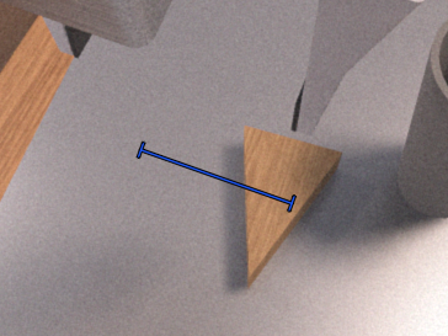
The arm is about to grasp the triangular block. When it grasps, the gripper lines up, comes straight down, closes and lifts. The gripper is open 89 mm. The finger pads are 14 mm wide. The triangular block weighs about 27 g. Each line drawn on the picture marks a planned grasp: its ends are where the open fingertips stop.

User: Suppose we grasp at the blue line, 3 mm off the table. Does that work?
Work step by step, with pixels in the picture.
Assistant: Open fingertips: (140, 150) and (291, 203)
Way in: a finger hits the triangular block at (293, 201).
Answer: No.
